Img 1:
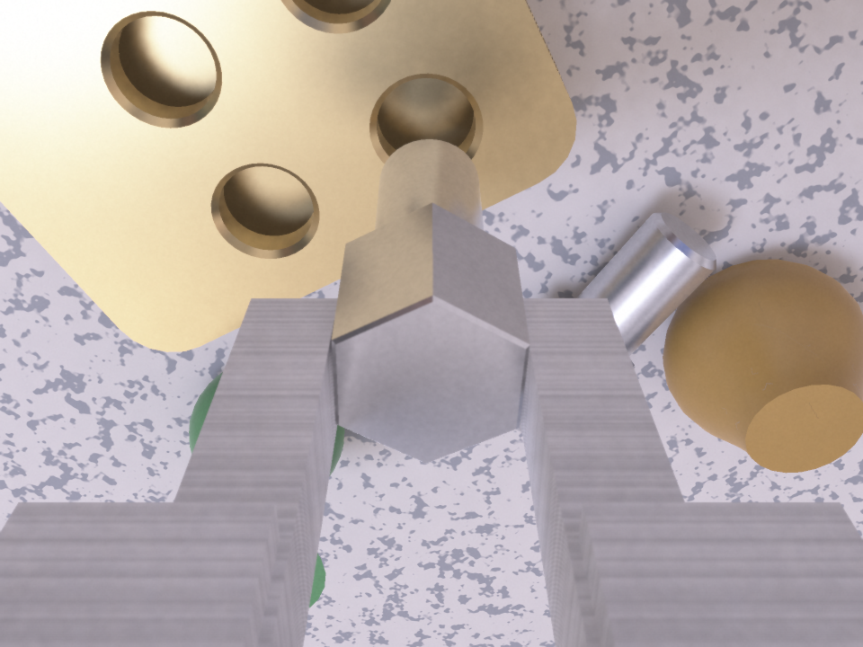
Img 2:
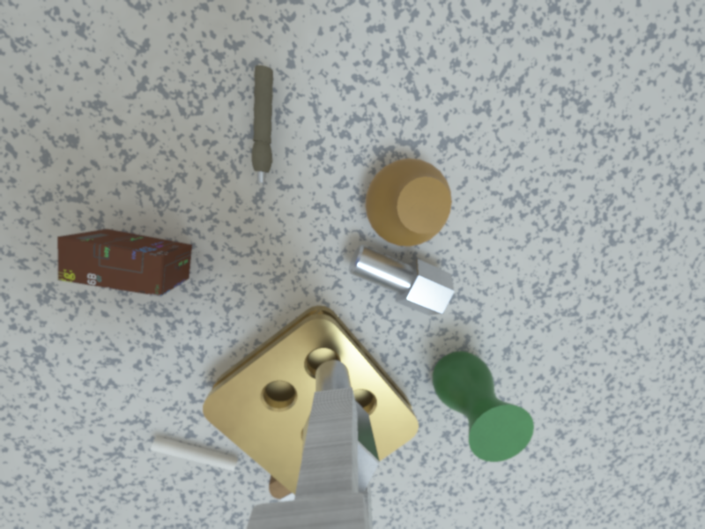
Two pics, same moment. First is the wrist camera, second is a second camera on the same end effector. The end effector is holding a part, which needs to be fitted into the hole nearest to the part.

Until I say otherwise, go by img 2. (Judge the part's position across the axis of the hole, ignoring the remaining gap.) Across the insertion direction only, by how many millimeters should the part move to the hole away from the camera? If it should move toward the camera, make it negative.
+1 mm
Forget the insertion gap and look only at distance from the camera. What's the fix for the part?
Move it away from the camera.
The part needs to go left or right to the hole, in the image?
Left
